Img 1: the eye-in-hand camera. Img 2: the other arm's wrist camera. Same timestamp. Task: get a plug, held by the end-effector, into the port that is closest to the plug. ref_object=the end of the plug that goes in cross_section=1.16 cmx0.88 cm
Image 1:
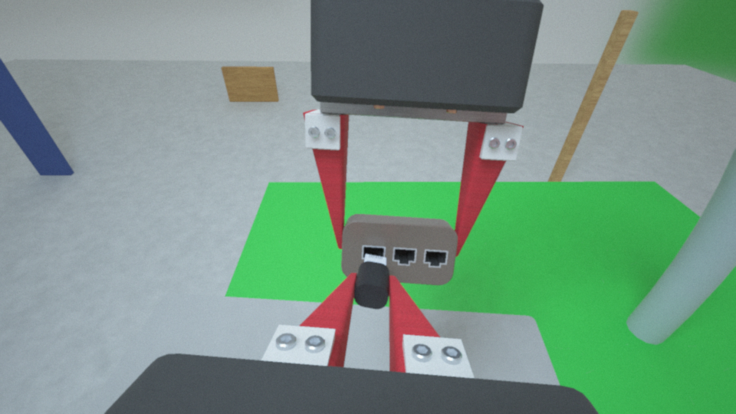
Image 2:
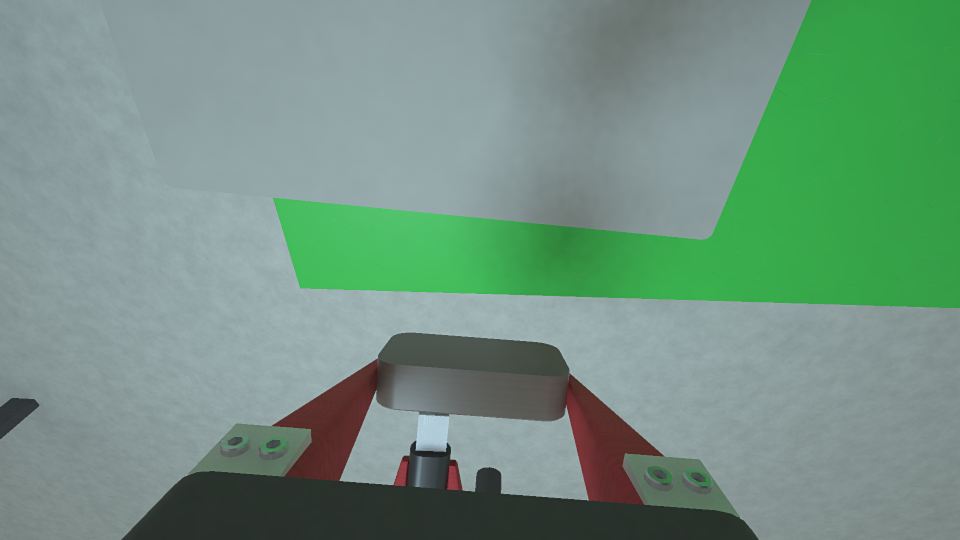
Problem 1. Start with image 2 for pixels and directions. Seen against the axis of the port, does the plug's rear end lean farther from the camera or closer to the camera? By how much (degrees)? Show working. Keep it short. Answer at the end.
Tip at x=434, y=410
30 mm back along its center line: x=427, y=482
If it were straight, that would be at x=429, y=482
The difference has a component of 0.0 px farther from the camera
At about 1.61 px/mm, that's 0.0 / 1.61 = 0.0 mm
Its rear end leans asin(0.0 / 30) = 0° that way
Final answer: 0°
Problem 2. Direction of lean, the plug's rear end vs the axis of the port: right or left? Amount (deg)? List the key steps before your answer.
Tip at x=434, y=410
30 mm back along its center line: x=427, y=482
If it were straight, that would be at x=429, y=482
The difference has a component of 2.3 px left
At about 2.53 px/mm, that's 2.3 / 2.53 = 0.9 mm
Its rear end leans asin(0.9 / 30) = 2° that way, so its tip points right
Final answer: left, 2°
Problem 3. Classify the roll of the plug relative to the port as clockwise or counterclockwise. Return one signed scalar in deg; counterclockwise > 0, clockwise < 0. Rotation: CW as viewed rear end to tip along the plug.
-6
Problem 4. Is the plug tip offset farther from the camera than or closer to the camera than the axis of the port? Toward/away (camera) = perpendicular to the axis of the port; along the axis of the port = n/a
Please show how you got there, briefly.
Image 2: tip at x=434, y=410, port at x=432, y=389
Image 1: tip at x=374, y=261, port at x=373, y=252
Let g be the gap along the axis, d the offset away from image 2's camera, and s the offset to the right in image 2
s ≈ 1.1 mm
In image 2 it looks 7.8 mm out along the axis: 0.91 g - 0.41 d = 7.8
In image 1 it looks 4.5 mm out along the axis: 0.36 g + 0.93 d + 0.11 s = 4.5
Solving: g = 9.1 mm, d = 1.2 mm
Final answer: farther
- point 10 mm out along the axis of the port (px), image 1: x=373, y=259
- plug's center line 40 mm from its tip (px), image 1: x=371, y=296
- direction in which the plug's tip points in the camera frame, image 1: [0.06, -0.22, 0.97]
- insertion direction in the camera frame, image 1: [0.03, -0.23, 0.97]
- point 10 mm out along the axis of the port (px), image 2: x=431, y=414
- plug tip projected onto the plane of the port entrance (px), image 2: x=435, y=388
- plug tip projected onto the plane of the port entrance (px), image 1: x=375, y=255
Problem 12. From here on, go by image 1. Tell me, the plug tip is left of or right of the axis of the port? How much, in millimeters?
right, 0.9 mm
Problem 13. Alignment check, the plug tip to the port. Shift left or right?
left
